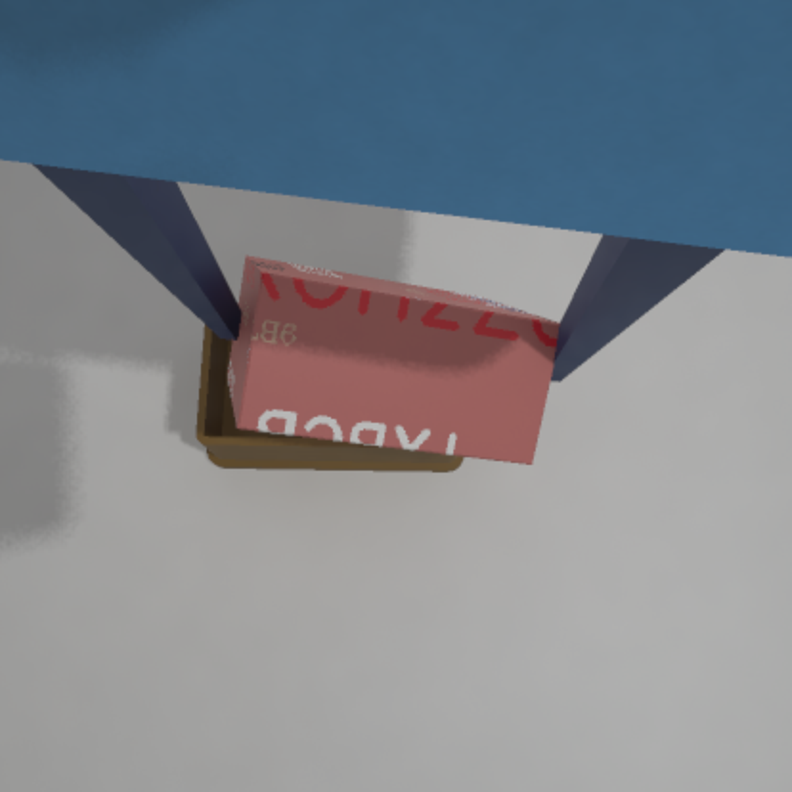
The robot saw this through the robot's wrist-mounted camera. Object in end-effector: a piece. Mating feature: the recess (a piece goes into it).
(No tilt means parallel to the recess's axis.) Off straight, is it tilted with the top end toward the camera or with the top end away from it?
Top toward
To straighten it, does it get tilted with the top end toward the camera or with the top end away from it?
Top away
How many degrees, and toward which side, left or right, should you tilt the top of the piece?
7 degrees, left
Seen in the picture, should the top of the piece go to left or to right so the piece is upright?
left
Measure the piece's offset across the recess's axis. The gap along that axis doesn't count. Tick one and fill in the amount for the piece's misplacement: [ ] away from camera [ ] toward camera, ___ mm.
Away from camera, 4.0 mm
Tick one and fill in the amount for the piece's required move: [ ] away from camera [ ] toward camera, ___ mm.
Toward camera, 4.0 mm
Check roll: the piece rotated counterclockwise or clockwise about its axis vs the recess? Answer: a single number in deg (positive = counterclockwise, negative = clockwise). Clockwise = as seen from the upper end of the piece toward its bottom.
-7
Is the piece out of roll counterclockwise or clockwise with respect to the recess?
Clockwise
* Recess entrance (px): (331, 375)
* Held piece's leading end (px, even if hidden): (357, 335)
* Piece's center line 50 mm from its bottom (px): (405, 374)
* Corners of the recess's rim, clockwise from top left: (213, 312), (454, 316), (453, 440), (203, 436)
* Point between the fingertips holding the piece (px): (391, 347)
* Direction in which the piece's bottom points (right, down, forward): [-0.23, -0.21, 0.95]
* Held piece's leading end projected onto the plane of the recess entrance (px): (361, 352)
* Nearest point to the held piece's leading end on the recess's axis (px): (326, 359)
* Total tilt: 30°
